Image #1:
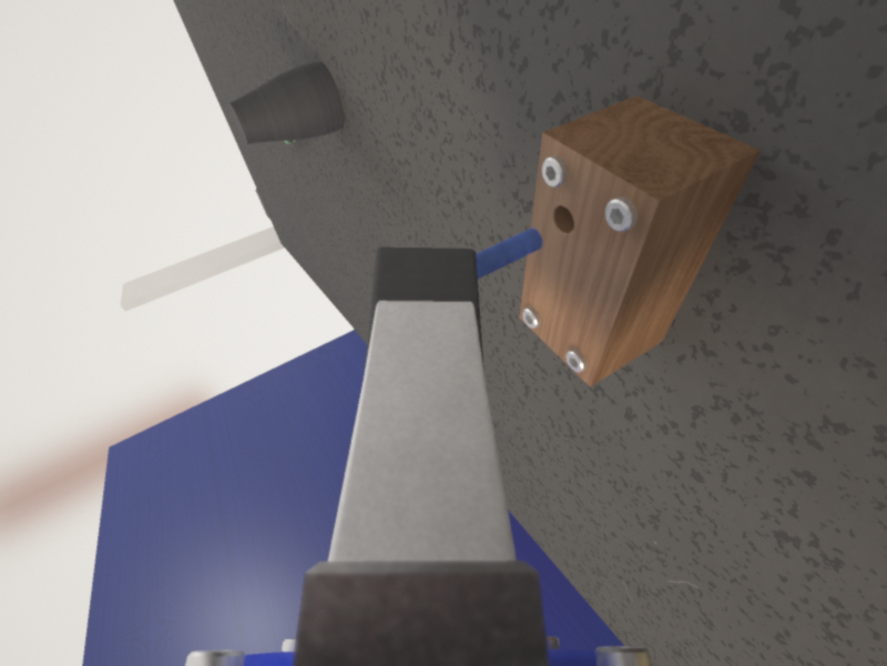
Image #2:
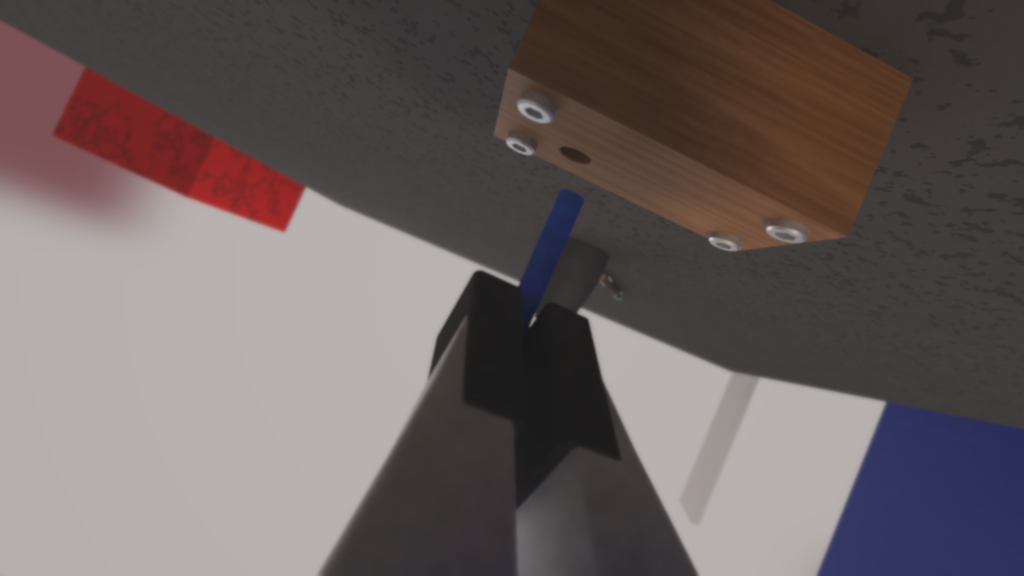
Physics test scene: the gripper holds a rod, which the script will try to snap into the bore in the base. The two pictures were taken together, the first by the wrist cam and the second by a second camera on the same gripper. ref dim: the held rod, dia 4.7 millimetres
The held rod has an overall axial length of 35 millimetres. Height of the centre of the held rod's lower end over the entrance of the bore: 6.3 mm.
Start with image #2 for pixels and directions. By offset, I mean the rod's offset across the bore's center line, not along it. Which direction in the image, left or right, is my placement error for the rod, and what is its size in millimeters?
Right, 2 mm
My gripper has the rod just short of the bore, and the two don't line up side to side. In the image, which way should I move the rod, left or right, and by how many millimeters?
Left, 2 mm
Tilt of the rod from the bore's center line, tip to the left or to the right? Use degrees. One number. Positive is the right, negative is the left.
0
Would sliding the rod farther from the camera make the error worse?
Yes
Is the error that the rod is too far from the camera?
Yes
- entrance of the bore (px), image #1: (563, 220)
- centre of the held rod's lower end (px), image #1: (535, 238)
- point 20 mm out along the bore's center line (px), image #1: (484, 257)
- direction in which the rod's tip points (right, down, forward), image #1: [0.85, -0.43, 0.30]
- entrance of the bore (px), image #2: (575, 156)
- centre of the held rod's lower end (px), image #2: (572, 195)
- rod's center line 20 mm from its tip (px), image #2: (527, 298)
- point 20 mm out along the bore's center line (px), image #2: (529, 259)
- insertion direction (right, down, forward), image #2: [0.40, -0.91, 0.04]
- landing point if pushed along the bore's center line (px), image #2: (586, 163)
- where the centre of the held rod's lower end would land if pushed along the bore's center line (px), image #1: (558, 227)
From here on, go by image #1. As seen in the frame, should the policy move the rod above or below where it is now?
Above
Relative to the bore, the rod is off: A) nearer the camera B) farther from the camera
B
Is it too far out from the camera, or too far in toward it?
Too far out from the camera, 3 mm.
